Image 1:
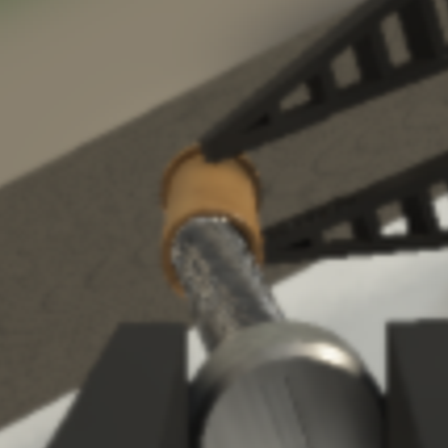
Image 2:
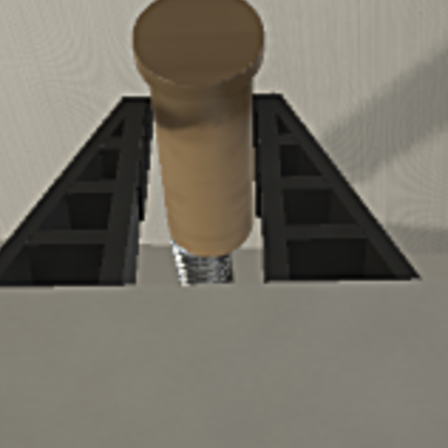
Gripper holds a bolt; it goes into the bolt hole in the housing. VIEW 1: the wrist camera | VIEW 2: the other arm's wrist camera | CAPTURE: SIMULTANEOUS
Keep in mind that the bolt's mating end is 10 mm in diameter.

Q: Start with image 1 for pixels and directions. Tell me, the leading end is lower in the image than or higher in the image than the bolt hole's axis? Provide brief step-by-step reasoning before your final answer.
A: Leading end at (206, 249), bolt hole at (211, 258)
Gap along the axis ≈ 3.4 mm
Pushed straight in, it lands at (206, 243)
Its miss has a component of 14.2 px up in the image
Scale that way ≈ 6.9 px/mm
Offset = 14.2 / 6.9 = 2.1 mm
Answer: Higher

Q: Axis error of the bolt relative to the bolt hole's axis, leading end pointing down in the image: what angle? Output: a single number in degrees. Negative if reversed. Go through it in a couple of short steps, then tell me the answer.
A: Leading end at (206, 249)
50 mm back along its center line: (264, 377)
If it were straight, that would be at (205, 367)
The difference has a component of 12.3 px down in the image
At about 9.12 px/mm, that's 12.3 / 9.12 = 1.3 mm
Its back end leans asin(1.3 / 50) = 1° that way, so its leading end points up in the image
Answer: -1

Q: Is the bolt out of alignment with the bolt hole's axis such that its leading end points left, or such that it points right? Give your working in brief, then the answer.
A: Leading end at (206, 249)
50 mm back along its center line: (264, 377)
If it were straight, that would be at (205, 367)
The difference has a component of 58.8 px right
At about 9.67 px/mm, that's 58.8 / 9.67 = 6.1 mm
Its back end leans asin(6.1 / 50) = 7° that way, so its leading end points left
Answer: Left

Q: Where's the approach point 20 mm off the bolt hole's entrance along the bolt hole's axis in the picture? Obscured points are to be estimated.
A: (212, 297)

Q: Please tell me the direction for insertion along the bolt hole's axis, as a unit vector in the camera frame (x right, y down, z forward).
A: [-0.07, -0.29, 0.95]

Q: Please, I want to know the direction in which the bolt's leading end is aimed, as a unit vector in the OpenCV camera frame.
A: [-0.20, -0.31, 0.93]

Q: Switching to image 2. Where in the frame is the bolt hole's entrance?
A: (210, 220)

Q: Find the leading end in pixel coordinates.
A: (198, 231)

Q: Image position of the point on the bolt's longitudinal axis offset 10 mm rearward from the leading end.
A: (204, 265)

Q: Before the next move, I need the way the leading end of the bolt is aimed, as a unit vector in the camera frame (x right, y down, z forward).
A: [-0.09, -0.64, -0.77]

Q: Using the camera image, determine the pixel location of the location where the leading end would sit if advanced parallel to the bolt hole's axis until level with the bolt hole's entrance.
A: (197, 220)
